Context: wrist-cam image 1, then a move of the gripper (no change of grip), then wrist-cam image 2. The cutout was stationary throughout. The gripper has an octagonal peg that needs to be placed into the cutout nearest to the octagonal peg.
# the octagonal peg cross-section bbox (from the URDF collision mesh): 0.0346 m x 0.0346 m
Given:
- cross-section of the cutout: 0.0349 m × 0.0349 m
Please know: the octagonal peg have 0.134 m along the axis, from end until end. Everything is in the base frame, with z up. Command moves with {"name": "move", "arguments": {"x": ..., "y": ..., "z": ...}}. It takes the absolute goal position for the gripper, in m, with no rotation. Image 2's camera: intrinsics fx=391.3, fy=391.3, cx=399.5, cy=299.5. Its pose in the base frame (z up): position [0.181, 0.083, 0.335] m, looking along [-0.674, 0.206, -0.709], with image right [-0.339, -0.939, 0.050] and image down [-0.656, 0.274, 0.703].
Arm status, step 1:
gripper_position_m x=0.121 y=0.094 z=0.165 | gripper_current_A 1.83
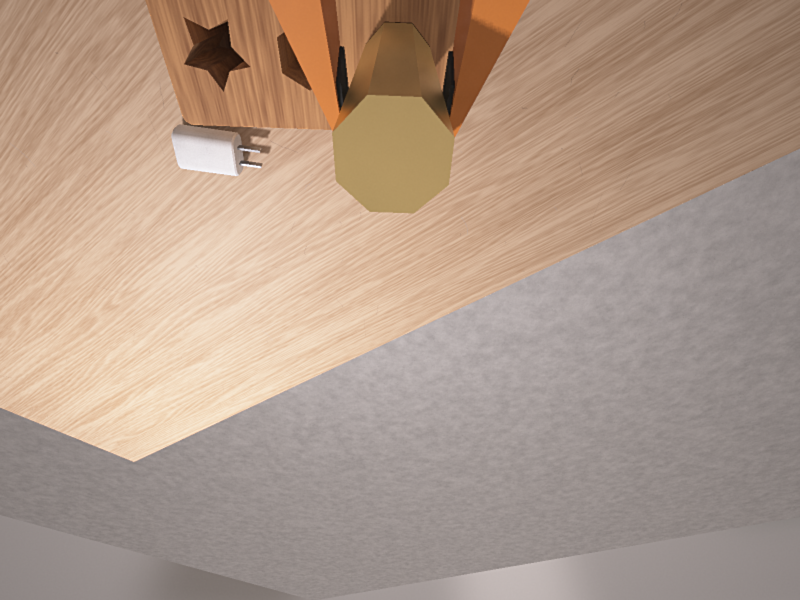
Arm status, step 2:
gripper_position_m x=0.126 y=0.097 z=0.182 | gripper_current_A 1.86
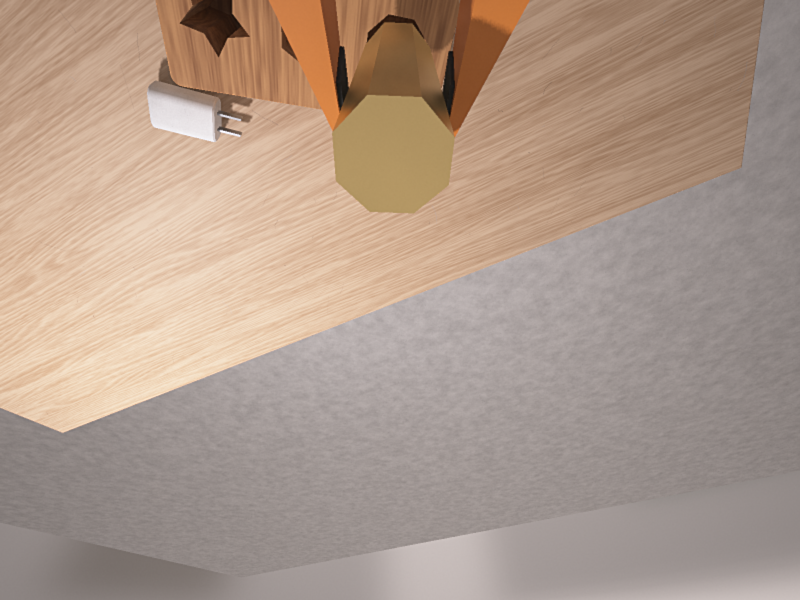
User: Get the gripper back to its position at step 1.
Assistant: {"name": "move", "arguments": {"x": 0.121, "y": 0.094, "z": 0.165}}
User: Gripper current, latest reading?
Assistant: 1.86 A
